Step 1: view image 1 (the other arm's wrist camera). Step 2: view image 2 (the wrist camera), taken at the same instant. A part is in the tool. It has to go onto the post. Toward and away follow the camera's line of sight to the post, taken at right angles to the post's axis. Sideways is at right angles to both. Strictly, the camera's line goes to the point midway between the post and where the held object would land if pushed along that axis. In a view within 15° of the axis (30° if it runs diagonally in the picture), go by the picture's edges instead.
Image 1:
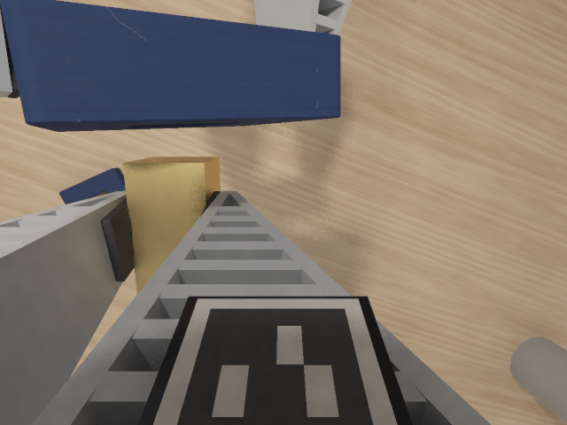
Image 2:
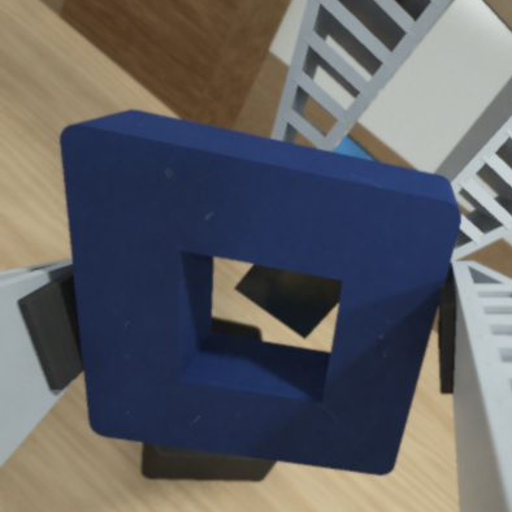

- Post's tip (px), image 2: (295, 285)
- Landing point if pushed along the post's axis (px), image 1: (184, 160)
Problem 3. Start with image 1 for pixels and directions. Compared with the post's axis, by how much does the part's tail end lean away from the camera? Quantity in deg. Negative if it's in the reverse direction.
+1
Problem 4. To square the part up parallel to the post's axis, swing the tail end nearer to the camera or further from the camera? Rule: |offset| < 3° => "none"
none
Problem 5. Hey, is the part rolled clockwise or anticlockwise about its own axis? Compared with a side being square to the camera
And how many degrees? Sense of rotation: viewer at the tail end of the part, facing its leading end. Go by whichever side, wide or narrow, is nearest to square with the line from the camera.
13° anticlockwise
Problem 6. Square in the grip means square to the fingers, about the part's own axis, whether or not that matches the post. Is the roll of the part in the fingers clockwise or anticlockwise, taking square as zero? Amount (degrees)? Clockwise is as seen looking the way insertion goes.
12° clockwise
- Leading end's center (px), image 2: (278, 289)
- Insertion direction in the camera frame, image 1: [0.00, 0.97, 0.24]
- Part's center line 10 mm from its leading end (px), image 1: (177, 83)
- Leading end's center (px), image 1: (182, 125)
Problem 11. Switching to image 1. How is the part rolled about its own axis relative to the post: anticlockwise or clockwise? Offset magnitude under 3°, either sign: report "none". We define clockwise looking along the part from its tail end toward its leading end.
Anticlockwise
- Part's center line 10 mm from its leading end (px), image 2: (266, 314)
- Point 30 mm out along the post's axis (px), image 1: (166, 34)
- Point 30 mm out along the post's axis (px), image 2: (253, 362)
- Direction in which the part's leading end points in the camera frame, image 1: [0.04, 0.97, 0.23]
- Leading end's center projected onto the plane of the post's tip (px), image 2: (289, 272)
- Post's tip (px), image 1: (175, 159)
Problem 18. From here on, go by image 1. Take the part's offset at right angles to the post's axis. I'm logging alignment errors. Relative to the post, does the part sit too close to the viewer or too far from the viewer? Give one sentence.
It sits too close to the viewer.
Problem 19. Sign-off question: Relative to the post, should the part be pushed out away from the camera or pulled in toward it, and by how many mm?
Out away from the camera, 2 mm
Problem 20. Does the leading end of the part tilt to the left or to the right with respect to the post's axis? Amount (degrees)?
2° right
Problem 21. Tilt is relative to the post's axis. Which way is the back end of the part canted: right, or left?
It's canted left.
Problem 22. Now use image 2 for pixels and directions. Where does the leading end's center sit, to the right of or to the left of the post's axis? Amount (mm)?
3 mm left
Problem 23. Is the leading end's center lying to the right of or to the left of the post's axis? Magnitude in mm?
3 mm left
